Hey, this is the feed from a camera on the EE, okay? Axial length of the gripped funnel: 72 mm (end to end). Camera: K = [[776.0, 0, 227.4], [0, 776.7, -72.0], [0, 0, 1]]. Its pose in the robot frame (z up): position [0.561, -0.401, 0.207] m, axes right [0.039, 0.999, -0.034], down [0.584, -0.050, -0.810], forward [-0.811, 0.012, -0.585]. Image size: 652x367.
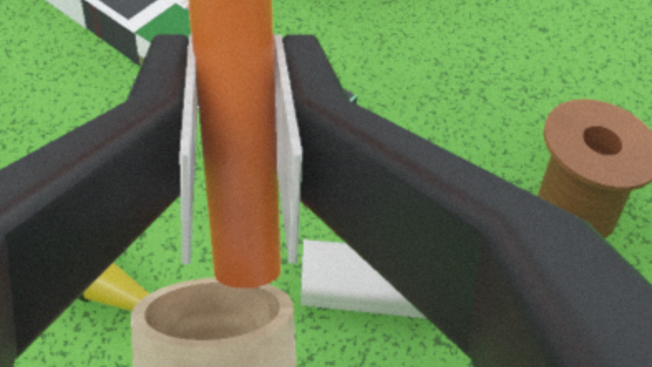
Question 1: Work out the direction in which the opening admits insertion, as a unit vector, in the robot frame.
[0.64, 0.00, -0.77]

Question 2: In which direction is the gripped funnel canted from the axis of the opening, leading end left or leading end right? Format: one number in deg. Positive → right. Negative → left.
1

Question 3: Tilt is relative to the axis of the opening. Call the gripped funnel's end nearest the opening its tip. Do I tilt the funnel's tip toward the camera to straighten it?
Yes.

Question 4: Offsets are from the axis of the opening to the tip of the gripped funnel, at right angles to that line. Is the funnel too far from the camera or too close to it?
Too far from the camera, by 3.6 mm.

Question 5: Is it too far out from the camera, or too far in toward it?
Too far out from the camera, 3.6 mm.

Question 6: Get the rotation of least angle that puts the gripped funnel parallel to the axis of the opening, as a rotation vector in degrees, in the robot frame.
[-1, -6, -1]

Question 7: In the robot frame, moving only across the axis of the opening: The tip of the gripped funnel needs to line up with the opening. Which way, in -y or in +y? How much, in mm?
-y, 4.8 mm

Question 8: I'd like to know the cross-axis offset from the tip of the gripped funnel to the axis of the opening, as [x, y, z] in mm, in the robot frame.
[2.8, -4.8, 2.3]

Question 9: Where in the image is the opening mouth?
[212, 308]

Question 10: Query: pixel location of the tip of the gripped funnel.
[247, 271]

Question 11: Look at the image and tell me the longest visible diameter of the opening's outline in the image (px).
136 px

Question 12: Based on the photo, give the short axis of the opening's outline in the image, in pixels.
57 px

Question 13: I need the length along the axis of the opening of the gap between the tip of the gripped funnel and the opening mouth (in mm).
3.1 mm

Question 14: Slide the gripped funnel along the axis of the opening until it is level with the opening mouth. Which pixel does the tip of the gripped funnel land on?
[248, 295]
